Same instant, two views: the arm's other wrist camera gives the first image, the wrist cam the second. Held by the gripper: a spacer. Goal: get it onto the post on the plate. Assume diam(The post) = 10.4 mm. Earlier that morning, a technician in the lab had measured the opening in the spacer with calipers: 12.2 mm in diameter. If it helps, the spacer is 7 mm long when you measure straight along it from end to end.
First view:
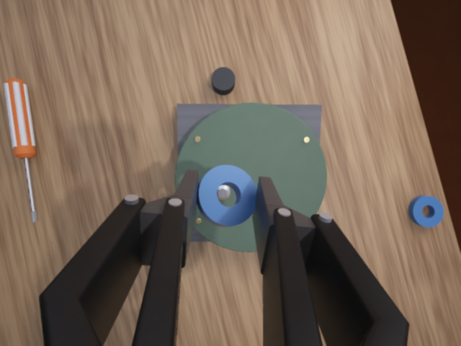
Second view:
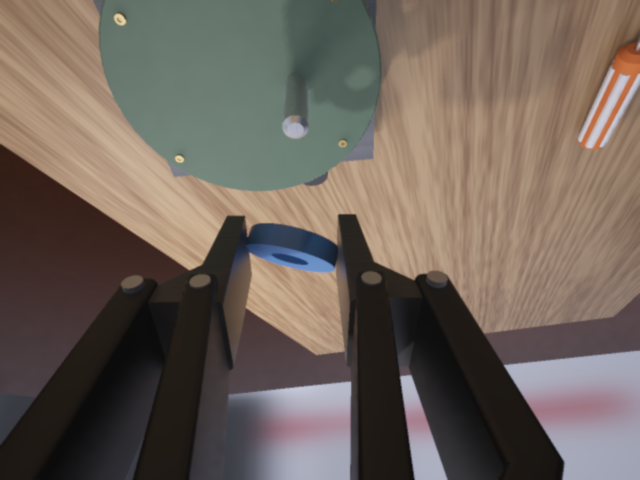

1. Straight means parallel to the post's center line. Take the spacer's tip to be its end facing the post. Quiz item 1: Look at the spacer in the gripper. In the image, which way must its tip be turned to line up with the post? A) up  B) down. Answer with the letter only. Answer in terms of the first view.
A

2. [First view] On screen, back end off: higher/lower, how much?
Higher, 25°

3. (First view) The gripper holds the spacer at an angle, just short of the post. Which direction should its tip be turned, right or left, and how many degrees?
Right, 17 degrees

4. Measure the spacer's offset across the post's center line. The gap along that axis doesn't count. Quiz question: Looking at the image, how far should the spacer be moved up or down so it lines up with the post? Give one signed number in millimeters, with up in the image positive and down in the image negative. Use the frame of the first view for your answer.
-10.5 mm

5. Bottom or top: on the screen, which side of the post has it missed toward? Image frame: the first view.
top

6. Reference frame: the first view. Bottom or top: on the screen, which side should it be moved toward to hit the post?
bottom

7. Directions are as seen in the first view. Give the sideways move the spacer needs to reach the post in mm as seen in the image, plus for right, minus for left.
-1.0 mm
